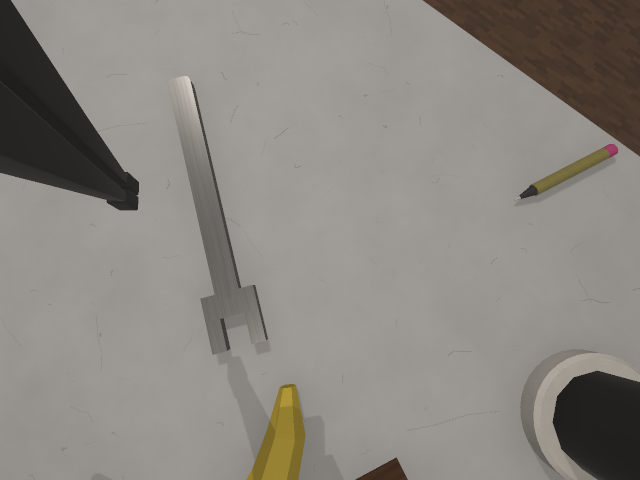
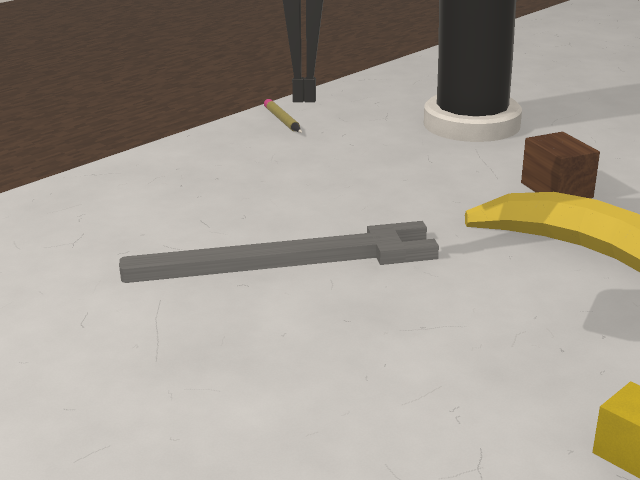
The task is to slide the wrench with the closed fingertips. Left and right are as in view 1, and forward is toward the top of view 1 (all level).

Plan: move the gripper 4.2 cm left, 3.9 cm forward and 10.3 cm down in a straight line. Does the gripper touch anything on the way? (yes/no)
no
